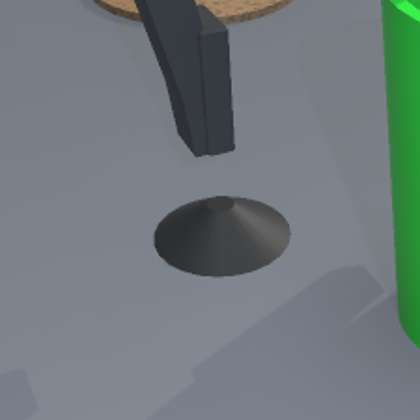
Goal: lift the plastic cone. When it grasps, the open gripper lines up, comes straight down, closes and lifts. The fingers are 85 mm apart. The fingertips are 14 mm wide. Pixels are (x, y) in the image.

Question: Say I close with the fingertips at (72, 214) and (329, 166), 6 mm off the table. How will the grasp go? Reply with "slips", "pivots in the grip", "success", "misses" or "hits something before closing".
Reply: slips
